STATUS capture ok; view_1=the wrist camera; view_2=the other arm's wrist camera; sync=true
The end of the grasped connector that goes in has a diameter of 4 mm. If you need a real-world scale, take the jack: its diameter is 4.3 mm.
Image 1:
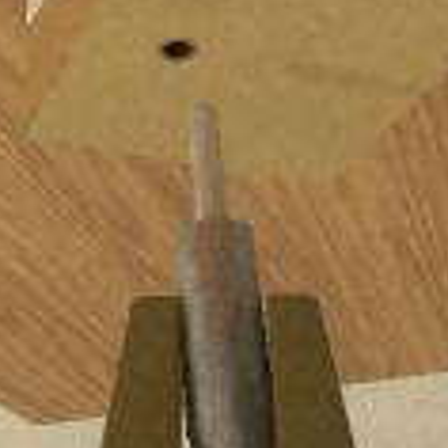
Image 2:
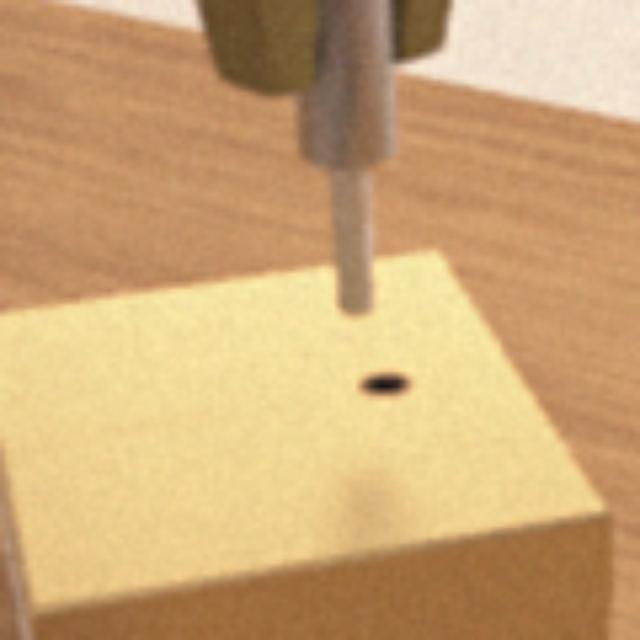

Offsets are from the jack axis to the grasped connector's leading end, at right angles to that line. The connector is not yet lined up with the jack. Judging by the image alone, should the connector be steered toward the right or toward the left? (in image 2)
Toward the right

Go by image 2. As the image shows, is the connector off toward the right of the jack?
No

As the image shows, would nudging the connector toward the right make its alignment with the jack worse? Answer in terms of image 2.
No

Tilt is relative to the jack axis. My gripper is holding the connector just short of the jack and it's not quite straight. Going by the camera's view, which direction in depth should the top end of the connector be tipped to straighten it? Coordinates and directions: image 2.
Away from the camera

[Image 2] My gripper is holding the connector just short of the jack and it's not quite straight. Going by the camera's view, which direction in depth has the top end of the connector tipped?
Toward the camera

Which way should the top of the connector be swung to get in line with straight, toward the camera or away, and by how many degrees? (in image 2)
Away from the camera, 4°

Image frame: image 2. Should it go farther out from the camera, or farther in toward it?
Farther out from the camera, 1.6 mm.
